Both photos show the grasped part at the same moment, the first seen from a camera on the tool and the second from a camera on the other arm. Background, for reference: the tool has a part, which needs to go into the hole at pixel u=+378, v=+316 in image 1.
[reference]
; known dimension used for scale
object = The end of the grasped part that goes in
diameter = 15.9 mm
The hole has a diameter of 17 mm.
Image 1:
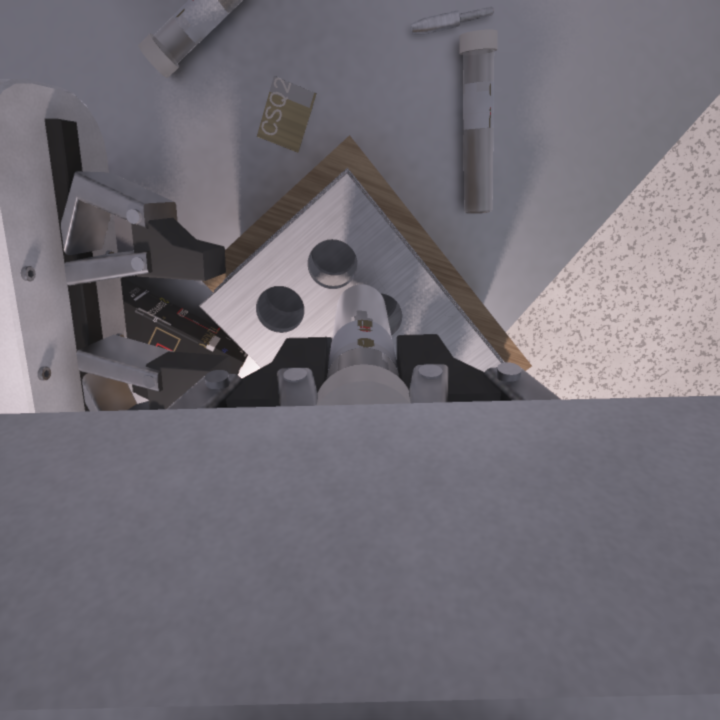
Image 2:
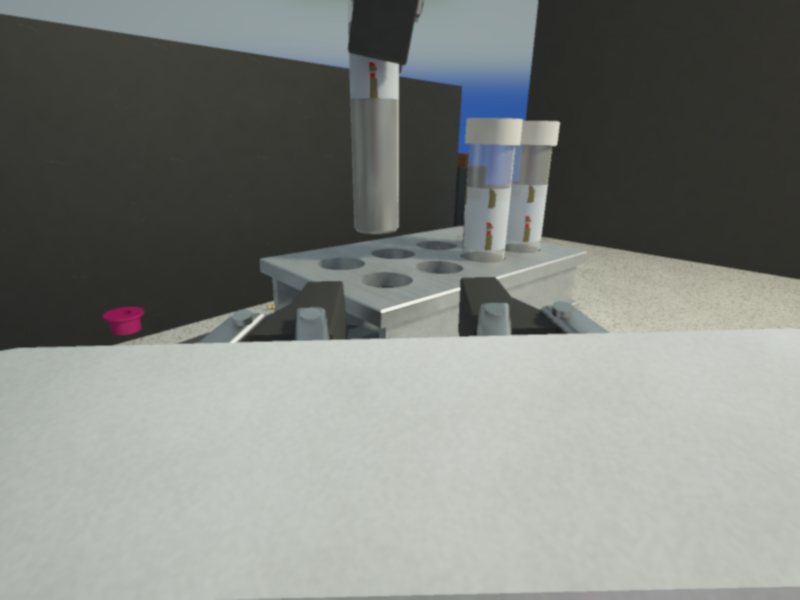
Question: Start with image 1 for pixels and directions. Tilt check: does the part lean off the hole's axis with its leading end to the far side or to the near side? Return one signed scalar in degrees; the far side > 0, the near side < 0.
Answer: +1
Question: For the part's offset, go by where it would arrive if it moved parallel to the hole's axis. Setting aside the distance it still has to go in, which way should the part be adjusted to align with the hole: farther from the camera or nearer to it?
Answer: Farther
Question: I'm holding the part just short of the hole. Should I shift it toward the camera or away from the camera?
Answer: I should shift it away from the camera.
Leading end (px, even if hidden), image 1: (361, 307)
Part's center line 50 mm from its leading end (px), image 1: (362, 358)
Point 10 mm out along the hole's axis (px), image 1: (379, 325)
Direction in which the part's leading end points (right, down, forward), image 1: [0.00, -0.34, 0.94]
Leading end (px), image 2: (376, 229)
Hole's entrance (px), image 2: (392, 253)
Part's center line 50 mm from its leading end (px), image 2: (374, 78)
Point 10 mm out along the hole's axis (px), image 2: (393, 227)
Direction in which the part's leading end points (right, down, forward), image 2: [0.00, 0.94, 0.35]
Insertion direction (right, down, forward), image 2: [-0.02, 0.94, 0.33]
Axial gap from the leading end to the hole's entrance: 10 mm
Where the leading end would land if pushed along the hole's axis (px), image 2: (376, 257)
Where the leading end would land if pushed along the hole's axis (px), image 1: (360, 299)
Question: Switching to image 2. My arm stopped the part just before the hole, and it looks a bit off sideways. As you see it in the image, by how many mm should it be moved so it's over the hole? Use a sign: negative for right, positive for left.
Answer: -6 mm
